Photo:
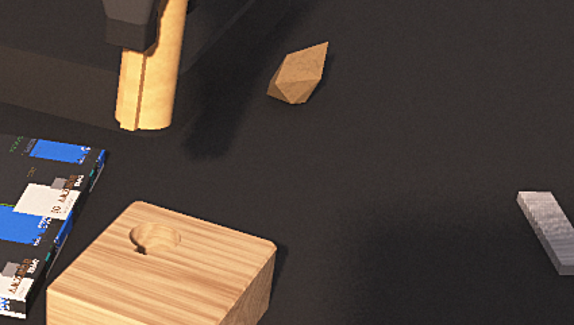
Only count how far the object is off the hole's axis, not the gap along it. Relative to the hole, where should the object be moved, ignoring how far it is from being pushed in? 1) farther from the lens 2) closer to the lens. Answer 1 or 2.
1

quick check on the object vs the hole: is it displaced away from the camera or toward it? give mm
toward the camera, 10.6 mm

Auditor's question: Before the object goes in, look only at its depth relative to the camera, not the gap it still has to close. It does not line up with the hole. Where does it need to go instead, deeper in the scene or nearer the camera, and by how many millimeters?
Deeper in the scene, 10.6 mm

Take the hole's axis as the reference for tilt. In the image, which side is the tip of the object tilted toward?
Left

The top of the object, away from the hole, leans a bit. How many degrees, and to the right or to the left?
3° to the right

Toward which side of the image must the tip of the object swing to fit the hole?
Right

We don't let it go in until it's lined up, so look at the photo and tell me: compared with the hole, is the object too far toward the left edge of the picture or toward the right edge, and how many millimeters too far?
Toward the left edge, 5.3 mm

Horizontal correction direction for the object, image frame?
right

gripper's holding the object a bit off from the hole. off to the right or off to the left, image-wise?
to the left

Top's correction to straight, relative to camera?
7° toward the camera.

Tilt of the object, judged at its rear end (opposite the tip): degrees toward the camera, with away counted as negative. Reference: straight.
-7°
